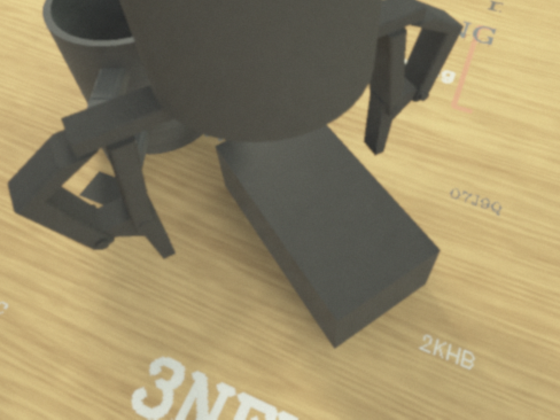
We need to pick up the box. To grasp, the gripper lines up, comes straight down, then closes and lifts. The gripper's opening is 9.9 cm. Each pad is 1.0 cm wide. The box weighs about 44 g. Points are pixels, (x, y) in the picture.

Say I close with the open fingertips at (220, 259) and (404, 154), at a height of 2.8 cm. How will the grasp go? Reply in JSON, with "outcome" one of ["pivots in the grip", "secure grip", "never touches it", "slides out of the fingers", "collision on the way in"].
{"outcome": "secure grip"}
